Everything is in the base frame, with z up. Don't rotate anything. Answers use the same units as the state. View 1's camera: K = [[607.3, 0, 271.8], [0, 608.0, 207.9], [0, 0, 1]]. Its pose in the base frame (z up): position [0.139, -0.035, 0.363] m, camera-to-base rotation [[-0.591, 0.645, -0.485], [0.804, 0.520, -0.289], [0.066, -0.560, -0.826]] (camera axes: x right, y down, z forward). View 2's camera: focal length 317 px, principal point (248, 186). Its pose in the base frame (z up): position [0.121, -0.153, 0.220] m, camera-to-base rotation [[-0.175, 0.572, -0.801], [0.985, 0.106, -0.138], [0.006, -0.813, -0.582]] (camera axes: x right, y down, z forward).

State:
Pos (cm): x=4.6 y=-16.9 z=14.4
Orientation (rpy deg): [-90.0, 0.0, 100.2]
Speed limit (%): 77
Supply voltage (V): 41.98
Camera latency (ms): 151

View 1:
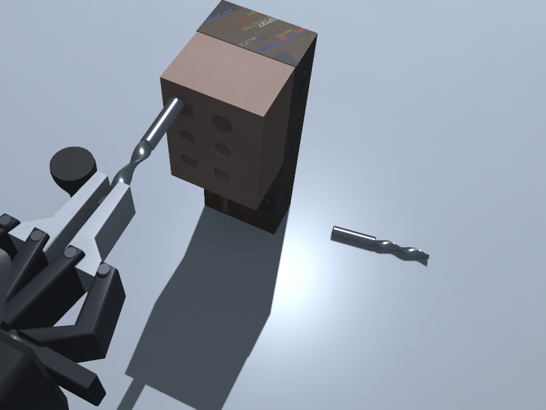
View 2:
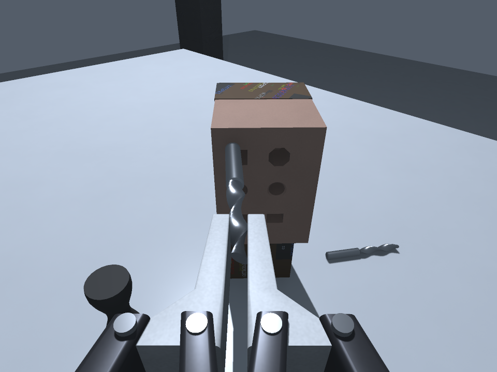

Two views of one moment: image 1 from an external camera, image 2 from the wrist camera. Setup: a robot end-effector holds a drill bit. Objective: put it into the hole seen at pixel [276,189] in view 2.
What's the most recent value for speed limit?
77%
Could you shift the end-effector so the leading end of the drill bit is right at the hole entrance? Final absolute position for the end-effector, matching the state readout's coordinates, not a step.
x=3.9 y=-14.7 z=11.8
